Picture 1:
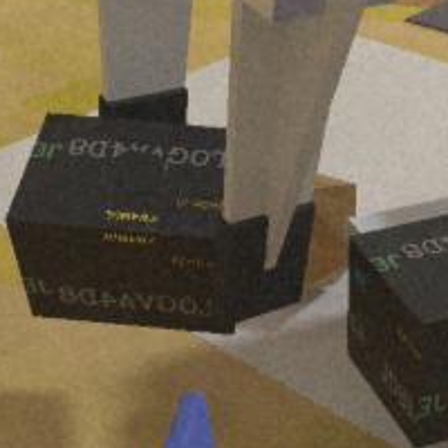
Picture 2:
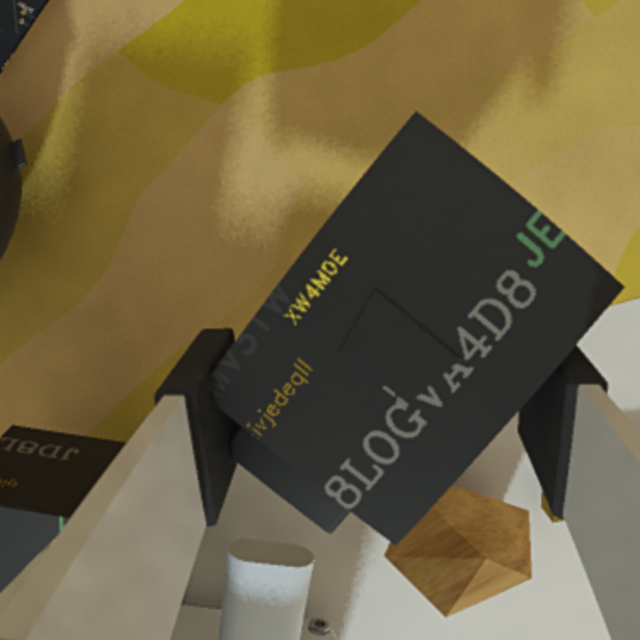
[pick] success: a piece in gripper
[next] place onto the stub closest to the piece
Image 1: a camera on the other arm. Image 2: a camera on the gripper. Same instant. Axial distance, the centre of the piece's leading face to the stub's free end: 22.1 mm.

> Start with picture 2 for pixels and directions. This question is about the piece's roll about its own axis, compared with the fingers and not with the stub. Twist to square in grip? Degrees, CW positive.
-7.2°
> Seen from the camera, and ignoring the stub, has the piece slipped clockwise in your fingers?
Yes
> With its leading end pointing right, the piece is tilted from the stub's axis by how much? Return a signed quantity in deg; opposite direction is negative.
-27.0
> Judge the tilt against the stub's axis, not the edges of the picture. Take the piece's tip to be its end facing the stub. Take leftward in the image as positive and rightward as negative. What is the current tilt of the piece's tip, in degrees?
27.0°
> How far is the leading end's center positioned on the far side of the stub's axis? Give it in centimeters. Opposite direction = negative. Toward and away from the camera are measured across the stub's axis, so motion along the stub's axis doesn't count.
-0.72
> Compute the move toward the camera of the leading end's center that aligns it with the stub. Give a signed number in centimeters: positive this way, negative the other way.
-0.72
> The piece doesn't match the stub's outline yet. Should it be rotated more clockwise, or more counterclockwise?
It should be rotated more counterclockwise.
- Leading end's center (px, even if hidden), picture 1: (282, 237)
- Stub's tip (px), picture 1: (356, 243)
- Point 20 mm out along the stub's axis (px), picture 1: (290, 257)
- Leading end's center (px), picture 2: (284, 478)
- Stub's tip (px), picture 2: (271, 552)
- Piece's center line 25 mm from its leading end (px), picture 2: (363, 381)
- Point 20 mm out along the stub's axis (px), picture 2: (283, 471)
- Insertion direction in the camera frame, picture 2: [-0.20, 0.93, 0.31]
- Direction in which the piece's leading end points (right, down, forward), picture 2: [-0.62, 0.74, 0.24]
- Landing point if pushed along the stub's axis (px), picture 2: (270, 571)
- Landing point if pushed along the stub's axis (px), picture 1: (357, 221)
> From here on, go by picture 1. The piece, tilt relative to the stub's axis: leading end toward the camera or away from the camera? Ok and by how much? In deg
21.1° toward
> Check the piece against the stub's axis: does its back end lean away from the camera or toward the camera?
Away
